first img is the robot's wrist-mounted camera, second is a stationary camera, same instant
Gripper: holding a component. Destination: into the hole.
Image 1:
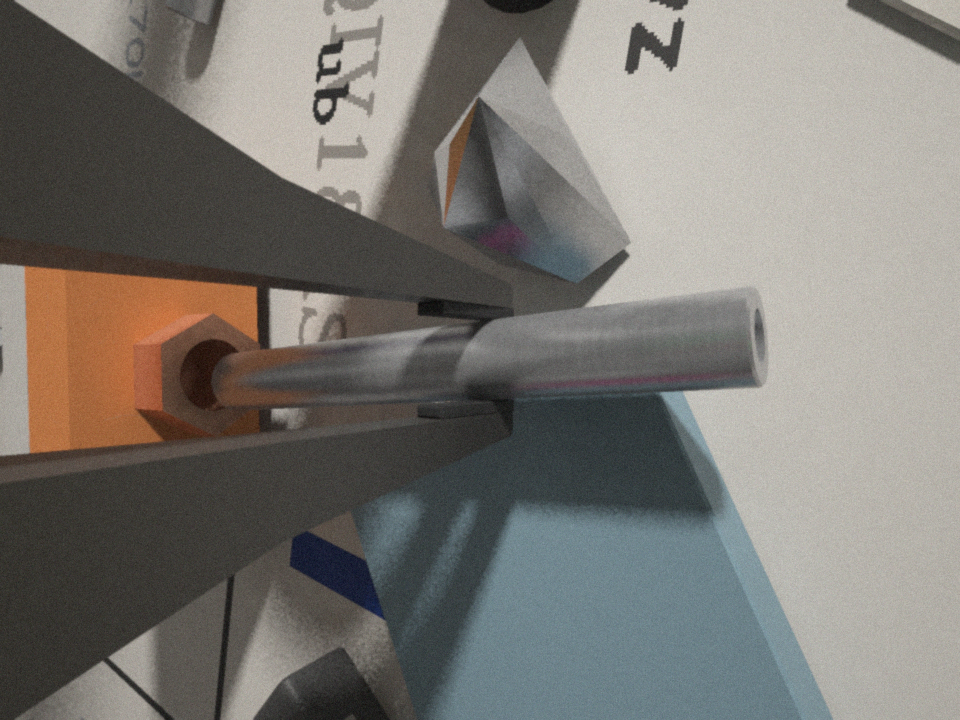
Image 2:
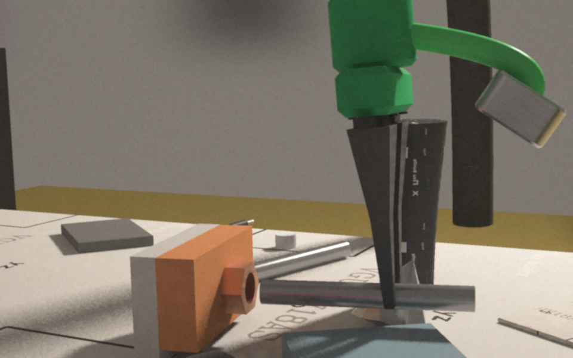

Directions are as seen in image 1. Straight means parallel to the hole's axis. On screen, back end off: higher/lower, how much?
Higher, 4.1°
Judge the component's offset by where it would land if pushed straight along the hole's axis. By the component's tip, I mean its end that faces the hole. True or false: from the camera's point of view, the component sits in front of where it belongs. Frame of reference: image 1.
False
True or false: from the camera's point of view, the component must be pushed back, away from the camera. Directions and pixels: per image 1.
False
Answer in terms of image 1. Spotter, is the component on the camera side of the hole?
No
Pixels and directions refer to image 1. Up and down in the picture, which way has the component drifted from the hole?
Down
